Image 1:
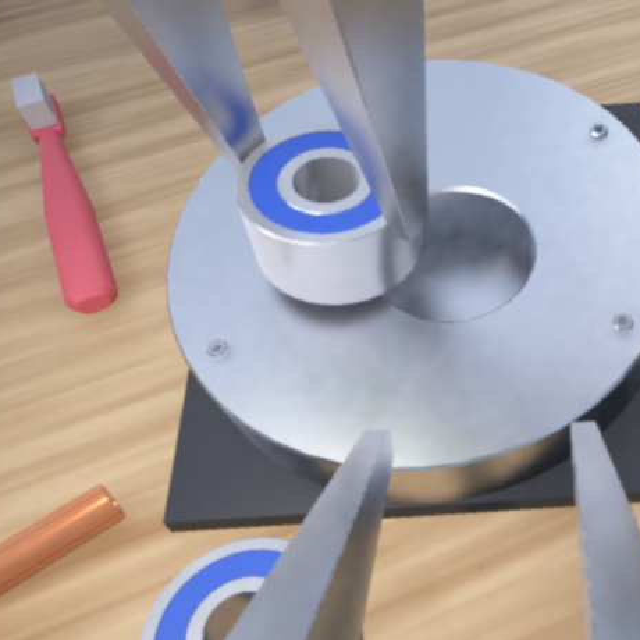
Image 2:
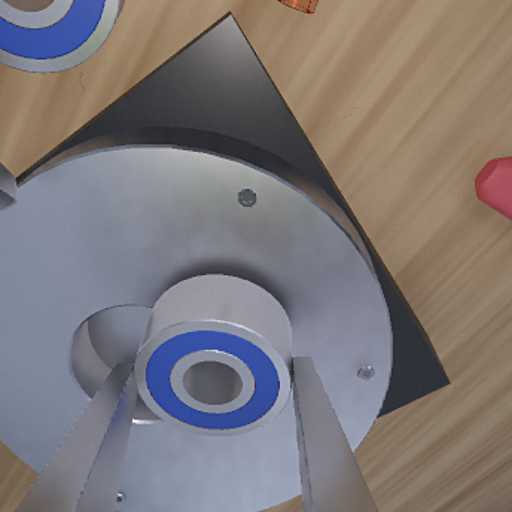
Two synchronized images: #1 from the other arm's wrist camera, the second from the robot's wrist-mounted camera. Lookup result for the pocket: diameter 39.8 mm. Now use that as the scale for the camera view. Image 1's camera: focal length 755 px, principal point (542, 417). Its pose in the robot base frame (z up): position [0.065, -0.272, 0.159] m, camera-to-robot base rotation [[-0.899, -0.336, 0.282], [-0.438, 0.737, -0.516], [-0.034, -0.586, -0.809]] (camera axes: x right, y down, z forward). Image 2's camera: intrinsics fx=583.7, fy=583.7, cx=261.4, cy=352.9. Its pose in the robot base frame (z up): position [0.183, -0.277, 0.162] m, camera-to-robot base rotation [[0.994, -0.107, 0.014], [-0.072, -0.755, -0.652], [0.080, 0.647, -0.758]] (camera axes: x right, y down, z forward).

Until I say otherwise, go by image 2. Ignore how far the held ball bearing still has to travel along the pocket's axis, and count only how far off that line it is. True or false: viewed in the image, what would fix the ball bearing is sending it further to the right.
False

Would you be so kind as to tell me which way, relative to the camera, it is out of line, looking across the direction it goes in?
Toward the camera

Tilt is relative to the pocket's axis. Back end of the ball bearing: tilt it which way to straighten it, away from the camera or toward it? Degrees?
Toward the camera, 8°

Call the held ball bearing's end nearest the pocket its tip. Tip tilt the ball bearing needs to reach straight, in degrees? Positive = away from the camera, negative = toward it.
+8°
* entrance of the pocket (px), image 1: (452, 251)
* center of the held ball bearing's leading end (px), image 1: (340, 242)
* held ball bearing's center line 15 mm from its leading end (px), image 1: (329, 194)
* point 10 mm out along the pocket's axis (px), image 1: (447, 223)
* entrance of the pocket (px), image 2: (139, 368)
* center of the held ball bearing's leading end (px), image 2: (220, 335)
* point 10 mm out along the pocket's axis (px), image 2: (132, 388)
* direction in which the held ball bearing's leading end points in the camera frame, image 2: [0.05, -0.64, 0.77]
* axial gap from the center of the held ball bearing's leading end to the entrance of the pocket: 3 mm
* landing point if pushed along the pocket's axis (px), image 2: (221, 330)
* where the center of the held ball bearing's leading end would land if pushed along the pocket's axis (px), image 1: (343, 249)

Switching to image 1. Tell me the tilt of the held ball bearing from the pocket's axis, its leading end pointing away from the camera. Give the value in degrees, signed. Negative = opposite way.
-4
